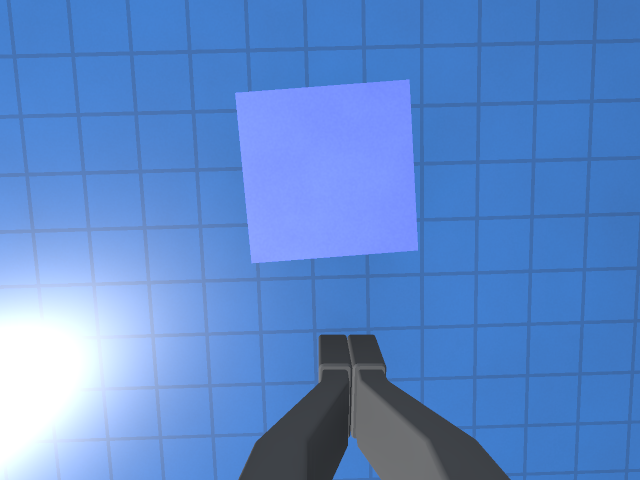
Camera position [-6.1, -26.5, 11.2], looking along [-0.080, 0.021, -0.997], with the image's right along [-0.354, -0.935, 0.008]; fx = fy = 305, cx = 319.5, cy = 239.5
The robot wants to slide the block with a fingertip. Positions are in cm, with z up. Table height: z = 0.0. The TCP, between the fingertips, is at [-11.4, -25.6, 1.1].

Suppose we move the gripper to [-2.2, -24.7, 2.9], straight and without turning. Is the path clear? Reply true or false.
false

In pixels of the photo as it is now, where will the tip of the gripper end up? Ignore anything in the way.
[199, 99]

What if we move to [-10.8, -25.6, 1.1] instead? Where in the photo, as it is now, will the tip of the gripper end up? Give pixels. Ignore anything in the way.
[340, 351]
